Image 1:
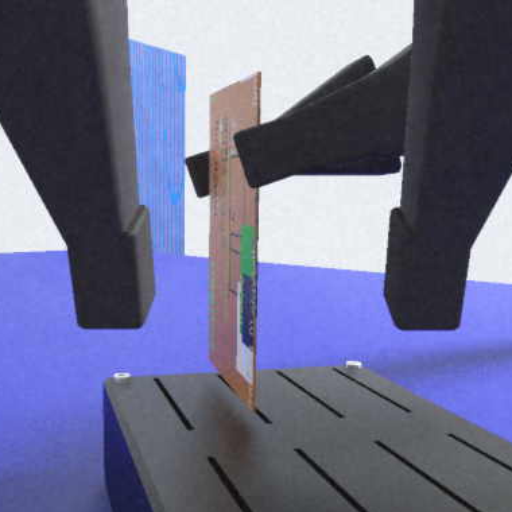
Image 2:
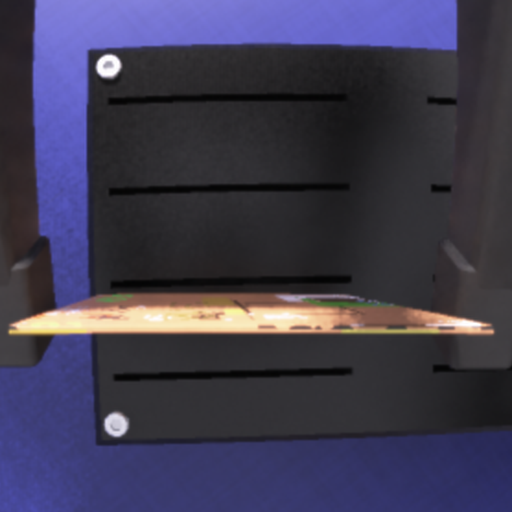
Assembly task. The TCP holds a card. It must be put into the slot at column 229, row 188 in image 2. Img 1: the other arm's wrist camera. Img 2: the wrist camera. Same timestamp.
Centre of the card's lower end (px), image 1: (229, 383)
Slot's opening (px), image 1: (306, 391)
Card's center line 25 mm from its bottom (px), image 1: (230, 302)
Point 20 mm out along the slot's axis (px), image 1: (308, 328)
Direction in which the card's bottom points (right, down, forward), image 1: [-0.03, 0.98, 0.21]
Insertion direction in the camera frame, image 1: [-0.03, 0.99, 0.17]
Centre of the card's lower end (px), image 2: (223, 295)
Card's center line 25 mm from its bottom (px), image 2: (229, 301)
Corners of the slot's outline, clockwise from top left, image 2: (110, 187), (347, 183), (347, 191), (110, 195)
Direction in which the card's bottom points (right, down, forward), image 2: [-0.09, -0.13, 0.99]
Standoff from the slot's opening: 3.5 mm
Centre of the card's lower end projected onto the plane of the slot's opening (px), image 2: (223, 295)
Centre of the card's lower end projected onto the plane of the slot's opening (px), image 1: (229, 395)

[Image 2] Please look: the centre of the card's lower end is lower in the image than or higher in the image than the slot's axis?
Lower

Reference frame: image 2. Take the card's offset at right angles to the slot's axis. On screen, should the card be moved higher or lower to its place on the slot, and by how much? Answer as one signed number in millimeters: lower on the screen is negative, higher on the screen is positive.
+24.4 mm

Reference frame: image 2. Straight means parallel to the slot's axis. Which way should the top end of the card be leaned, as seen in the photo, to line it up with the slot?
Left

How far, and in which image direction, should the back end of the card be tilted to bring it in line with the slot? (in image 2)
2° to the left

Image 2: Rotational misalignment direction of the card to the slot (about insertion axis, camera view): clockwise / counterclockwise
clockwise

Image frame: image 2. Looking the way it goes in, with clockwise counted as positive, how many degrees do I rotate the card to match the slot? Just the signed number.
-2

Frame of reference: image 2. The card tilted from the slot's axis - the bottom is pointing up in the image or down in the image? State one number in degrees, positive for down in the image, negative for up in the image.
-1

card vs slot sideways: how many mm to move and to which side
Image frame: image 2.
1.4 mm, right

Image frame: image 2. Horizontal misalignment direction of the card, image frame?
left
